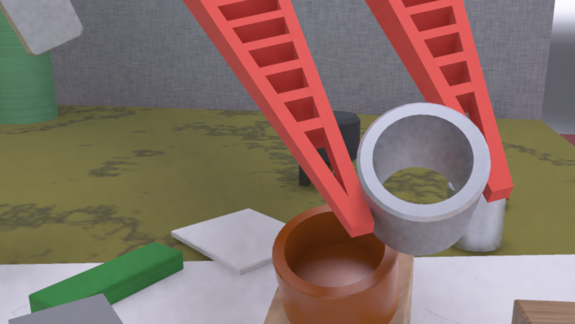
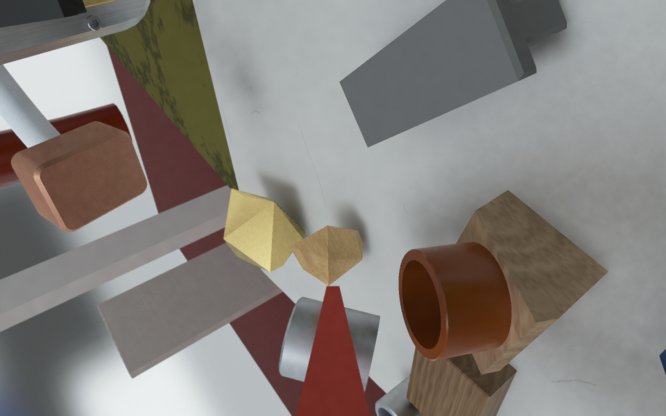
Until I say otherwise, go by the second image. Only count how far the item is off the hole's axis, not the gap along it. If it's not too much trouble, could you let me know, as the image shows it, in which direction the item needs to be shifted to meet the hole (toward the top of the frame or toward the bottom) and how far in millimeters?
Toward the top of the frame, 12.7 mm
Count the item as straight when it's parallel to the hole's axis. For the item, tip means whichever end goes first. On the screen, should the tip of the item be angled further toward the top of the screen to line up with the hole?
Yes
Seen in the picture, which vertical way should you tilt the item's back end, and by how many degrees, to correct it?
Down, 23°
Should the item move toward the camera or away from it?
toward
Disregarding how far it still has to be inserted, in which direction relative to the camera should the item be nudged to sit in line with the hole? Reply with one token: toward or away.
toward
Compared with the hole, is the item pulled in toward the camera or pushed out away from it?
Pushed out
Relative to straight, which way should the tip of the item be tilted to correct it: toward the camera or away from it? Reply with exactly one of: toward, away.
away
